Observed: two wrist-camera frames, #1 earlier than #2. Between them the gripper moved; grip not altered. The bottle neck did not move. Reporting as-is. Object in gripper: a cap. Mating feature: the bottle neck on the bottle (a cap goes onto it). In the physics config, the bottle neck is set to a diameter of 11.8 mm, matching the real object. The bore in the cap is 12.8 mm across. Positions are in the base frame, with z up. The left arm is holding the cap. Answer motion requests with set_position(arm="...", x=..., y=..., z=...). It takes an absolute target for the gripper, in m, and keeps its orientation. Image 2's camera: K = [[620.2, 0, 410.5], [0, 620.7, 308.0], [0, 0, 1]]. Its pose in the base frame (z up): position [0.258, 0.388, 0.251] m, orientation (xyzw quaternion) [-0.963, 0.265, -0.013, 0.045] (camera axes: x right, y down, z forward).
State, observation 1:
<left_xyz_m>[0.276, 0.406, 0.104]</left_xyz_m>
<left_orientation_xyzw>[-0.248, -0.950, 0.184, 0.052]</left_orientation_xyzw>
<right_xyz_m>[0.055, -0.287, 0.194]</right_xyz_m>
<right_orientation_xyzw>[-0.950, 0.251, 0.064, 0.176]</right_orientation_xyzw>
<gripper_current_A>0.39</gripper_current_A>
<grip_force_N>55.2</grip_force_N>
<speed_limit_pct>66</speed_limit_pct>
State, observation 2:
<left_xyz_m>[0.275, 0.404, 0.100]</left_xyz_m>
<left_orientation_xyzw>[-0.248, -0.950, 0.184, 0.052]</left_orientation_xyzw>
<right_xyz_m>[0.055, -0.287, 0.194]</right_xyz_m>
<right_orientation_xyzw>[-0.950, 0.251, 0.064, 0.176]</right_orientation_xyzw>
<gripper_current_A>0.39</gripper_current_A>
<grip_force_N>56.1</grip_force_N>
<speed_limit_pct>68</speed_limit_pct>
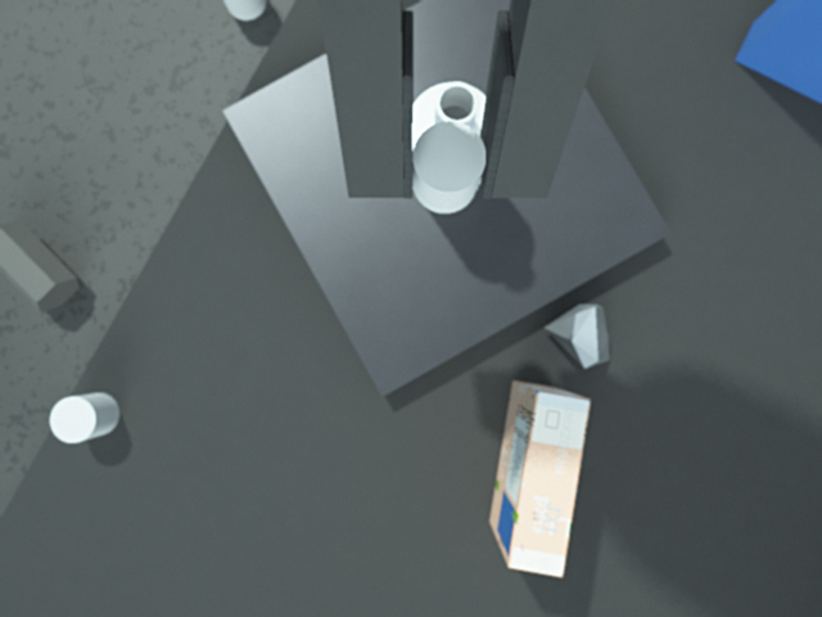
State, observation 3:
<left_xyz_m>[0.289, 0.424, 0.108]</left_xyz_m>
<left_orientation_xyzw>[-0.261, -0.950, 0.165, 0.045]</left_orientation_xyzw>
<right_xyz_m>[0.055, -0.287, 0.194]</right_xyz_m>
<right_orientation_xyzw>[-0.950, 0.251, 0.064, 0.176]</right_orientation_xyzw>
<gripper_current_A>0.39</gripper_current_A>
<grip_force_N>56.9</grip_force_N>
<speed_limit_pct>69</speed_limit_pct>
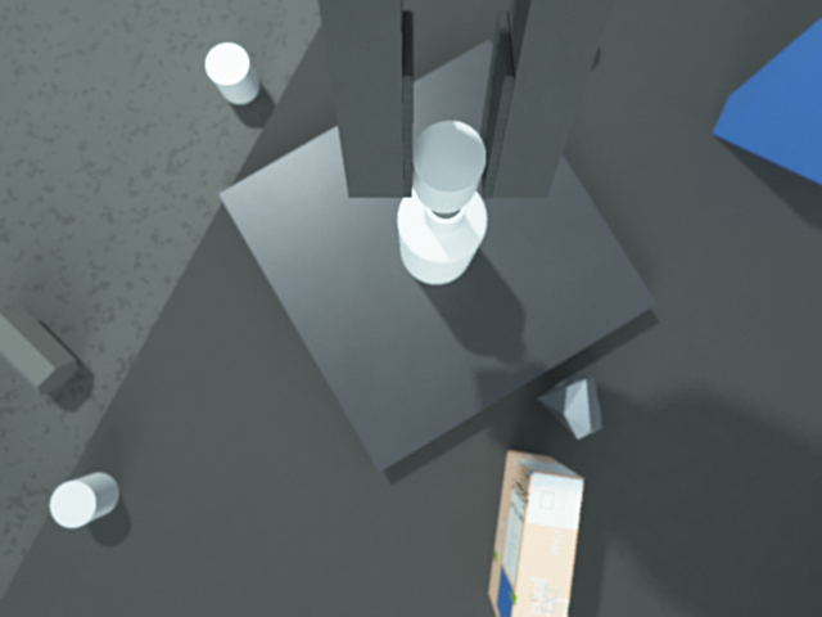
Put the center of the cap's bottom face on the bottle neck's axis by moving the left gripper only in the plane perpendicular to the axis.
set_position(arm="left", x=0.290, y=0.423, z=0.108)
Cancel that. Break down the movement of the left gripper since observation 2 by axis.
[0.014, 0.020, 0.008]
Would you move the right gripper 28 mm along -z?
set_position(arm="right", x=0.055, y=-0.287, z=0.166)
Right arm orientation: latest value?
[-0.950, 0.251, 0.064, 0.176]
